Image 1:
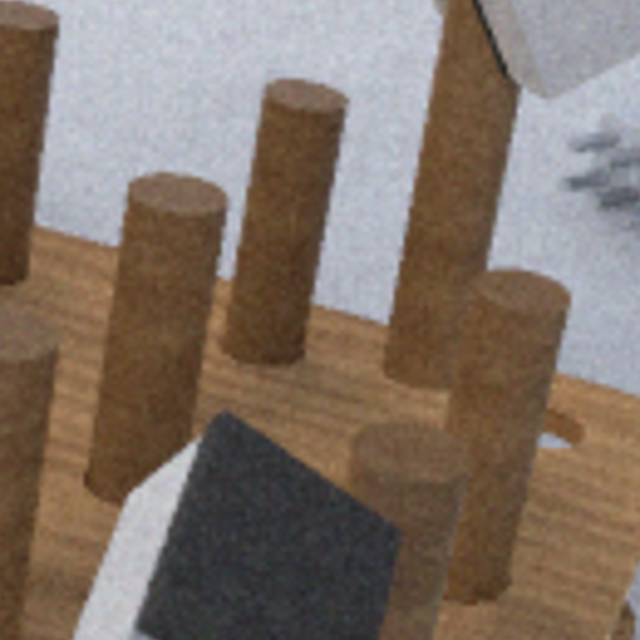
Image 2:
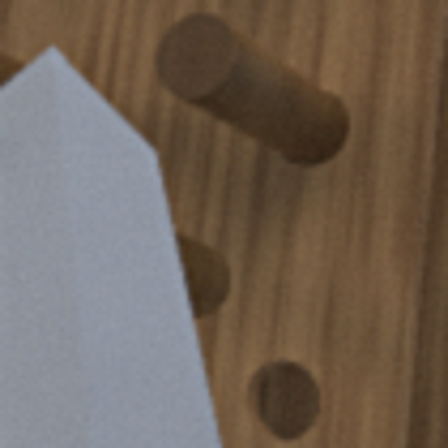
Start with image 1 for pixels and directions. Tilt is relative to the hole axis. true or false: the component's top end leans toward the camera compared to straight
false

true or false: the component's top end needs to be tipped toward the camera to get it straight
true

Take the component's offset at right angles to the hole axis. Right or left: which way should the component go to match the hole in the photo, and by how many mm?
Right, 14.1 mm

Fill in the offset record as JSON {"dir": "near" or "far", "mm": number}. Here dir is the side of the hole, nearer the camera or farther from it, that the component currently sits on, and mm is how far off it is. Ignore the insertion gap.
{"dir": "near", "mm": 7.1}

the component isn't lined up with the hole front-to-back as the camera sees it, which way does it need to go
back, away from the camera
